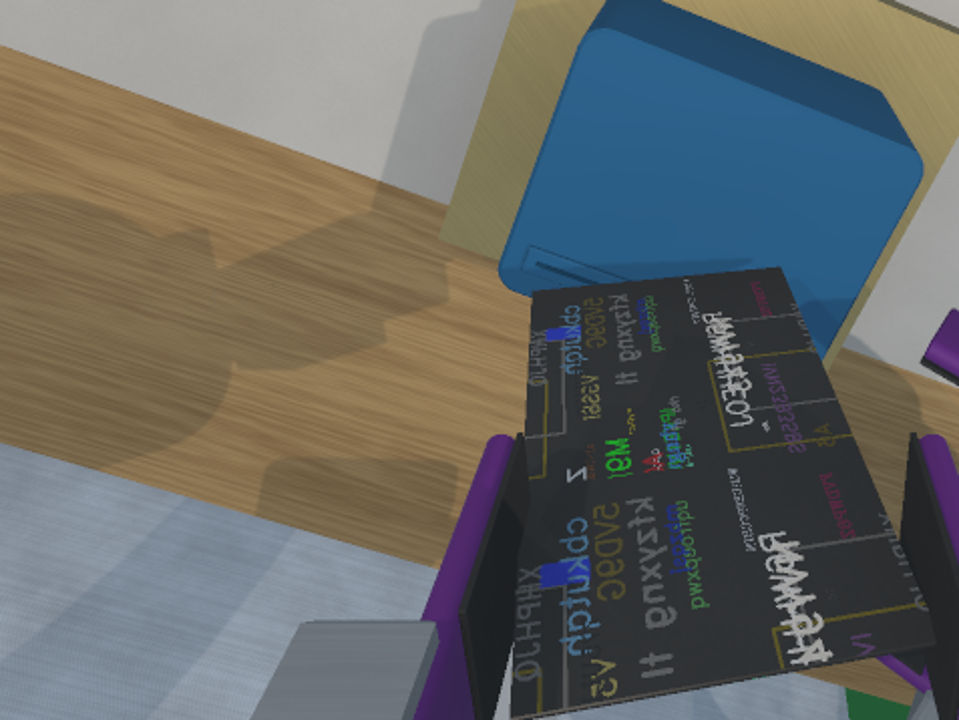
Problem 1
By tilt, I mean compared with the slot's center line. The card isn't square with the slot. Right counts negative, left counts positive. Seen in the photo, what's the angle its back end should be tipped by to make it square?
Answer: 11°
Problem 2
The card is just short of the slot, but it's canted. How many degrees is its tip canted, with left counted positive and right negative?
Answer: +11°
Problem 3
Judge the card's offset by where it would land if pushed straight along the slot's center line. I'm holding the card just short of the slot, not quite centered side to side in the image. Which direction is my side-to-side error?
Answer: Rightward.
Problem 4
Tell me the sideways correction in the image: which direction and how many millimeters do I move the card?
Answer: Left, 2.0 mm
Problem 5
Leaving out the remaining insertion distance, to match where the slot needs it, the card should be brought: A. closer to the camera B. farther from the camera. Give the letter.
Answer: B
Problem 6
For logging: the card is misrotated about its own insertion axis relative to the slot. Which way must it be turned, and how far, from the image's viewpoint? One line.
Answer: clockwise 23 degrees
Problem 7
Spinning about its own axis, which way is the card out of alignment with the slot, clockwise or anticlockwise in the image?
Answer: It's out anticlockwise.
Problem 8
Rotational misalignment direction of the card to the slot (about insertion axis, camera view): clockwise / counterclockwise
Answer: counterclockwise
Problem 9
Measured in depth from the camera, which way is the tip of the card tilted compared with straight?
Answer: Toward the camera
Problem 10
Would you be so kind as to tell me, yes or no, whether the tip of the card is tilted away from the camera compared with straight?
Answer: No
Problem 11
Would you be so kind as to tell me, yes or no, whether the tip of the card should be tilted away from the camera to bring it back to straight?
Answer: Yes
